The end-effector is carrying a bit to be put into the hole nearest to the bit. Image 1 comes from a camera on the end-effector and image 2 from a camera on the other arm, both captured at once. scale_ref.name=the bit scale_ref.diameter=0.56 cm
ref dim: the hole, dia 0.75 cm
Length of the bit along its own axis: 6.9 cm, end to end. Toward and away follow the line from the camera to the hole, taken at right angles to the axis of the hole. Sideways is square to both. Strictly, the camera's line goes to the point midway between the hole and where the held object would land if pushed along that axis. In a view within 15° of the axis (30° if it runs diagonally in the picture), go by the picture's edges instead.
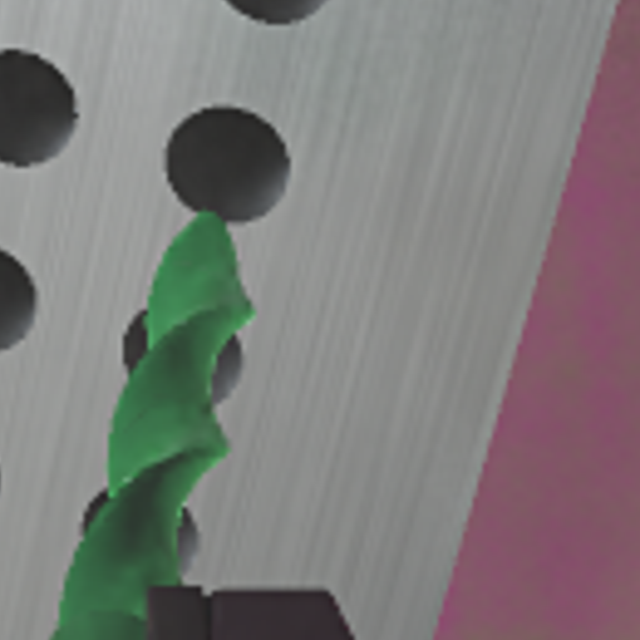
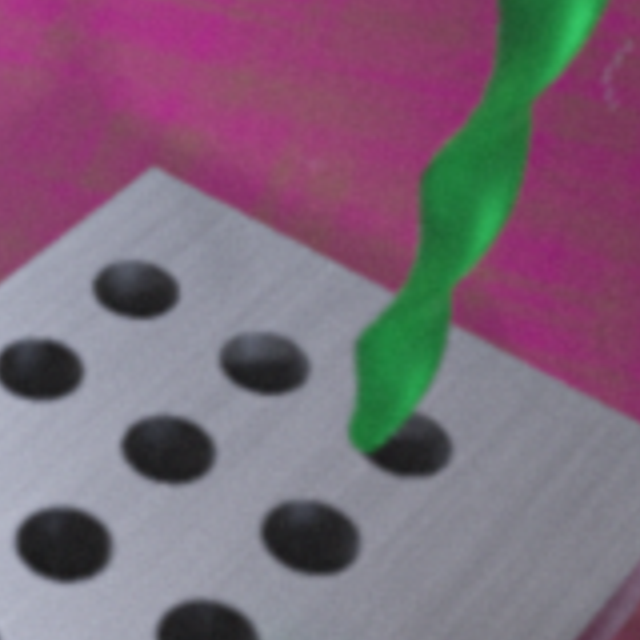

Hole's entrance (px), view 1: (227,165)
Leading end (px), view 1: (213,257)
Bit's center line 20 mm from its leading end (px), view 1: (169,440)
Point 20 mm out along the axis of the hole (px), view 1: (165,312)
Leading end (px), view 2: (367,423)
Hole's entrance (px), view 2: (310,537)
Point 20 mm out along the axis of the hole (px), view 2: (372,342)
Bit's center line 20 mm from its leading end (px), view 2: (462,200)
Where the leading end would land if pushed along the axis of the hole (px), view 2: (327,544)
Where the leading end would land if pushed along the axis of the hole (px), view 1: (249,166)

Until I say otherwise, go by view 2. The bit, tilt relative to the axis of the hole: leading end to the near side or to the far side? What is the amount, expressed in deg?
Far side, 1 degree

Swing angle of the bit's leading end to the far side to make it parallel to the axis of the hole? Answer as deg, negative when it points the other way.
-1

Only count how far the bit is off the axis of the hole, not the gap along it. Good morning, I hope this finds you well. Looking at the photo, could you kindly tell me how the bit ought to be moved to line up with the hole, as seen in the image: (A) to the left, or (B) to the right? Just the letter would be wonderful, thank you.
A

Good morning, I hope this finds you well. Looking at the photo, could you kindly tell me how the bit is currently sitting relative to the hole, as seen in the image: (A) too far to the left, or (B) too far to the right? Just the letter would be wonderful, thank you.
B

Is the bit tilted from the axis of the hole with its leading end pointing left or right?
Left

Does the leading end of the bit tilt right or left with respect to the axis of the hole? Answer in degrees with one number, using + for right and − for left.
-3

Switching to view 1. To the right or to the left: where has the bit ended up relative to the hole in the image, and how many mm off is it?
To the right, 1 mm

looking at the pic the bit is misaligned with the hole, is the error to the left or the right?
to the right
